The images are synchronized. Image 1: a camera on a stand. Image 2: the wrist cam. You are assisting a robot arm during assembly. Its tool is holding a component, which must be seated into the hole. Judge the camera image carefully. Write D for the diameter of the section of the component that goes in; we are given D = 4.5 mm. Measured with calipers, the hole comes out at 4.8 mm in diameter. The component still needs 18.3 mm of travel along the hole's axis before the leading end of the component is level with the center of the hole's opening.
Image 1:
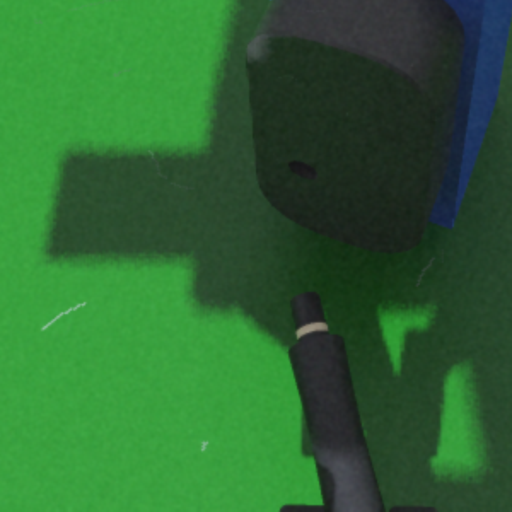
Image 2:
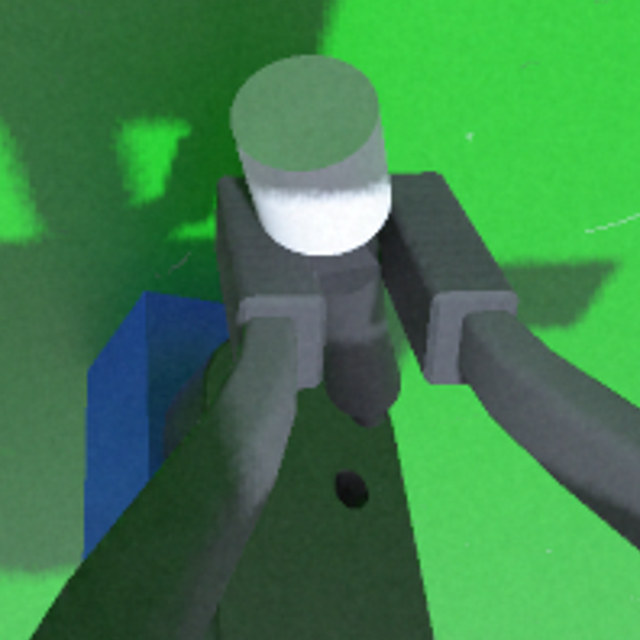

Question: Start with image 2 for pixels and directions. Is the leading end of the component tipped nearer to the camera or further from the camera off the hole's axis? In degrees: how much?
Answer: further, 29°

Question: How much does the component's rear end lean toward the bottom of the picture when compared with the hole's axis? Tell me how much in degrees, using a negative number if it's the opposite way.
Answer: -20

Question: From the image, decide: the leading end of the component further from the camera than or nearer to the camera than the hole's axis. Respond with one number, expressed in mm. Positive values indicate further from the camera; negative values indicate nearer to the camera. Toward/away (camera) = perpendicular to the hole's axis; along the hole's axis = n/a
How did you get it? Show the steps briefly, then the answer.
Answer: Image 2: leading end at (368, 408), hole at (351, 489)
Image 1: leading end at (304, 298), hole at (303, 170)
Let g be the gap along the axis, d the offset away from image 2's camera, and s the offset downward in image 2
s ≈ -5.8 mm
In image 2 it looks 6.5 mm out along the axis: 0.59 g + 0.81 d + 0.03 s = 6.5
In image 1 it looks 16.5 mm out along the axis: 0.9 g + 0.32 d - 0.31 s = 16.5
Solving: g = 18.1 mm, d = -4.9 mm
So: -4.9

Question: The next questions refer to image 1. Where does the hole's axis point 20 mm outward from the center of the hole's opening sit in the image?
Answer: (252, 285)

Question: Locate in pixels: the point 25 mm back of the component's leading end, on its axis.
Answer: (346, 475)

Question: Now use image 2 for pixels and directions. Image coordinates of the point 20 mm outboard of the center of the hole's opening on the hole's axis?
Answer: (437, 428)

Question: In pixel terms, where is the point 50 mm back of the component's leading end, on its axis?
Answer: (309, 138)

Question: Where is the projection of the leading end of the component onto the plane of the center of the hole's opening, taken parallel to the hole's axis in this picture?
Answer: (296, 466)

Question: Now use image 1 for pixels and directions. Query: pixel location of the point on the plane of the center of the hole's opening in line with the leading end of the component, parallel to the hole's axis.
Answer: (348, 191)

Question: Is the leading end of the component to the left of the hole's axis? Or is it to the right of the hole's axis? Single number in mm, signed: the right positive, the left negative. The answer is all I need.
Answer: 7.6
